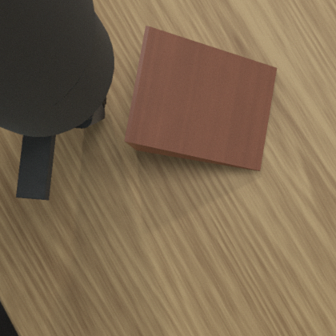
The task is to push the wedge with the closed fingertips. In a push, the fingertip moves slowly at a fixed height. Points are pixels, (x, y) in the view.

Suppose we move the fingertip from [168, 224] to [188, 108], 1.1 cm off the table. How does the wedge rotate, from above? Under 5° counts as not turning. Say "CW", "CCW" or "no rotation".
no rotation
